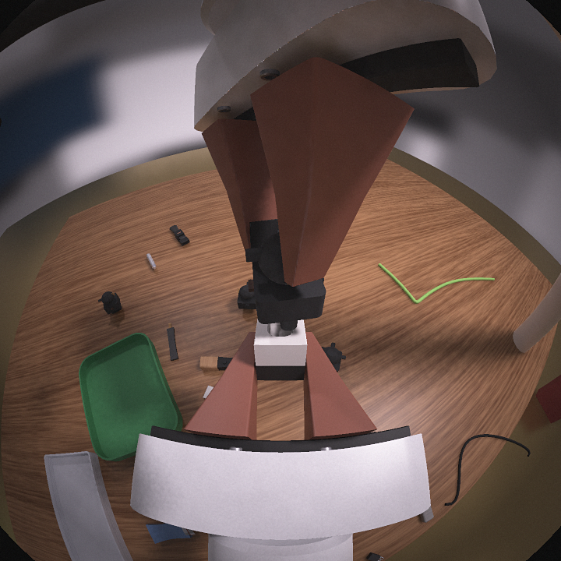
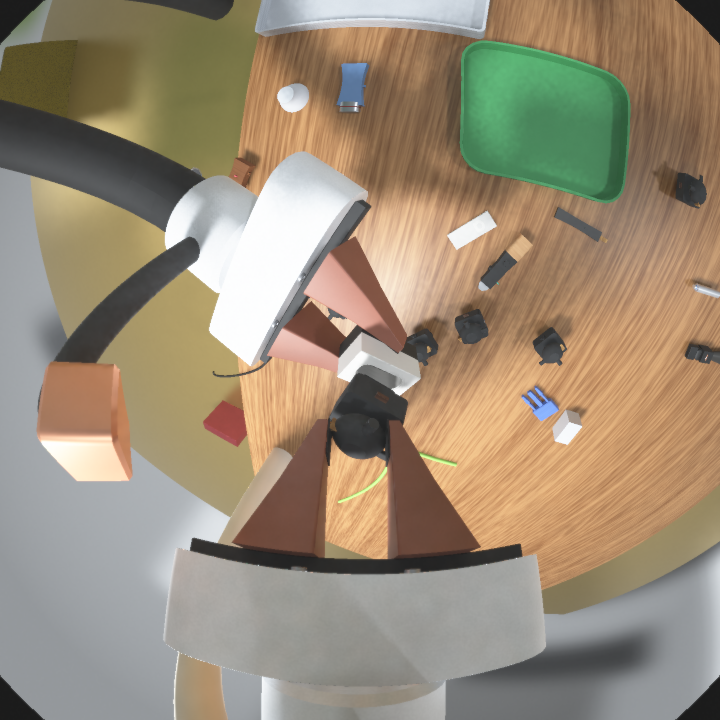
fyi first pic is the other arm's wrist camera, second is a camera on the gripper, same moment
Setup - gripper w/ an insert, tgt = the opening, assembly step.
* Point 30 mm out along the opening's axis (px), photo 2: [381, 429]
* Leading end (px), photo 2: [376, 387]
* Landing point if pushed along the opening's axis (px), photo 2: [376, 381]
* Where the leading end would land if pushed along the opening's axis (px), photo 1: [286, 319]
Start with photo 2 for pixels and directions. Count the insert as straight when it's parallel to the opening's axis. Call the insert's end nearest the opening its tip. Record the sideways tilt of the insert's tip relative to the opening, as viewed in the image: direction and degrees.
Right, 14.0°
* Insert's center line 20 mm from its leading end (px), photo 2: [366, 414]
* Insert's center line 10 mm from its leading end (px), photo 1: [286, 298]
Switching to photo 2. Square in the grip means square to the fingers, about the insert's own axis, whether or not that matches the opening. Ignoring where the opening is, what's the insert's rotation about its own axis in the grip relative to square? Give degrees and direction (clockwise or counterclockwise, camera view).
26.0° clockwise
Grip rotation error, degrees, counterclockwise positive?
-26.0°
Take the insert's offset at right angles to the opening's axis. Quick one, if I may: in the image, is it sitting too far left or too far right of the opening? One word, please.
left
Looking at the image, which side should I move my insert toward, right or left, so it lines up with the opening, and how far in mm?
Right, 1.6 mm
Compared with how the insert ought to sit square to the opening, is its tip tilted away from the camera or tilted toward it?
Away from the camera
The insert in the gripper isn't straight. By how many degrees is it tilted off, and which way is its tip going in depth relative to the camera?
11.9°, tip away from the camera
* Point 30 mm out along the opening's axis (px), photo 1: [280, 261]
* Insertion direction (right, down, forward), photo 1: [0.00, 0.90, 0.43]
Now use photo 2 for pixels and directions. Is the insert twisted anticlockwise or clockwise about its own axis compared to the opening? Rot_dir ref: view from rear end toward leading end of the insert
Anticlockwise
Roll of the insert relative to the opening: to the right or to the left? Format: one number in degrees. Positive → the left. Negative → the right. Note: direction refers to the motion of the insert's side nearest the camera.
7.5
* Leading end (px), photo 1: [286, 312]
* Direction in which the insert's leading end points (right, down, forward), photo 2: [0.27, -0.56, 0.78]
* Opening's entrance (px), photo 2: [379, 378]
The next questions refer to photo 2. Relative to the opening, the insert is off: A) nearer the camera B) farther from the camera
B
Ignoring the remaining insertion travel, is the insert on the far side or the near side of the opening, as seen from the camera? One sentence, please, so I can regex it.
It is on the far side.
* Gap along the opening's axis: 4.0 mm
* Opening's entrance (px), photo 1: [280, 319]
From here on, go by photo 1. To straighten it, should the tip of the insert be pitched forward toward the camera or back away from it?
The tip should be pitched forward toward the camera.
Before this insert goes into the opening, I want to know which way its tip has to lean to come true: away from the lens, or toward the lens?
Toward the lens
